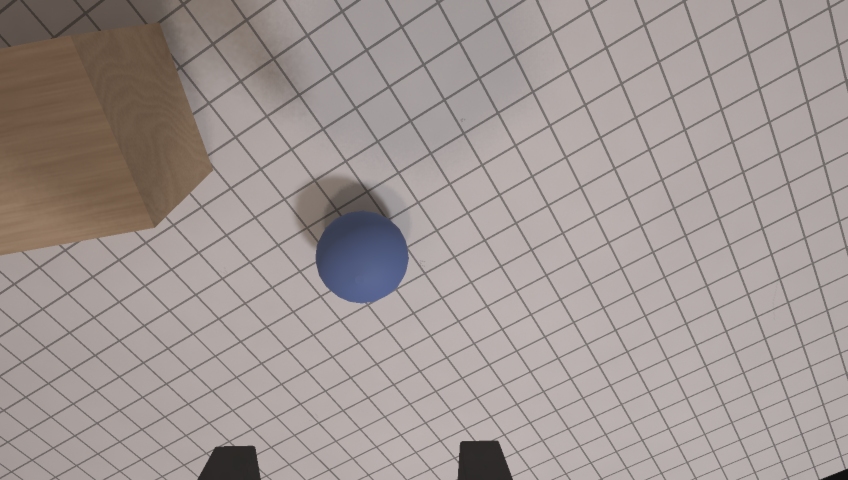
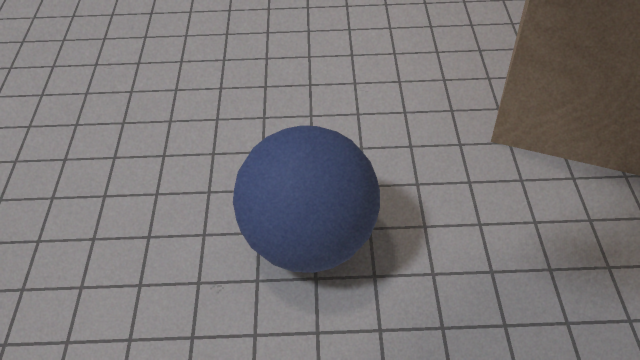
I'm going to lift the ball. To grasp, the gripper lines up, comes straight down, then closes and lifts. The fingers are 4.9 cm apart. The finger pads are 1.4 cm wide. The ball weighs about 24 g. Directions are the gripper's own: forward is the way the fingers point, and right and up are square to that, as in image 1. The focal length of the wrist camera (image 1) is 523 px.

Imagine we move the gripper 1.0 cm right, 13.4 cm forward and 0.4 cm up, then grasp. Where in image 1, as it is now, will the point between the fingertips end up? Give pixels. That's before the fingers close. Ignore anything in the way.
(400, 226)

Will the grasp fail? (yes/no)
yes

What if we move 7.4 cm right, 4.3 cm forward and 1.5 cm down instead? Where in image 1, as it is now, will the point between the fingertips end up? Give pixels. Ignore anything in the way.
(589, 386)

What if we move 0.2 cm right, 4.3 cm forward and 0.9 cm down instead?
(374, 375)

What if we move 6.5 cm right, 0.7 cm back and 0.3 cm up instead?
(632, 472)

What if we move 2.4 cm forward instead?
(365, 397)
